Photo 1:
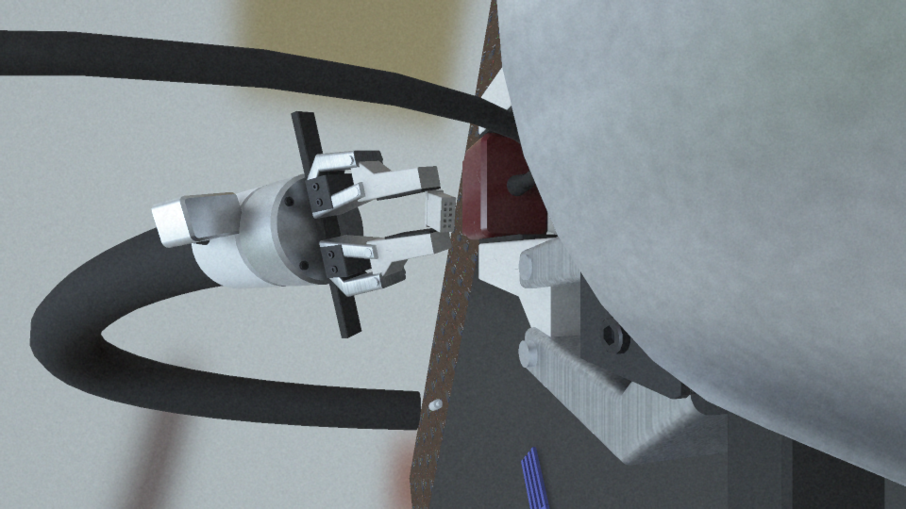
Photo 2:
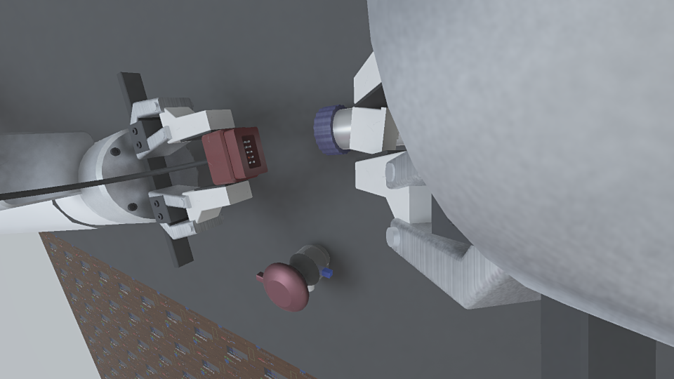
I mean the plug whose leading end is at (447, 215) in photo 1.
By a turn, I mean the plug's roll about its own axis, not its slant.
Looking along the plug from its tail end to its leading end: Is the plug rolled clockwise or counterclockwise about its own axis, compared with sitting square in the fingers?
Counterclockwise

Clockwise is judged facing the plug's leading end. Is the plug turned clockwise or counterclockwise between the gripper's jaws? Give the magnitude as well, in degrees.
8 degrees clockwise
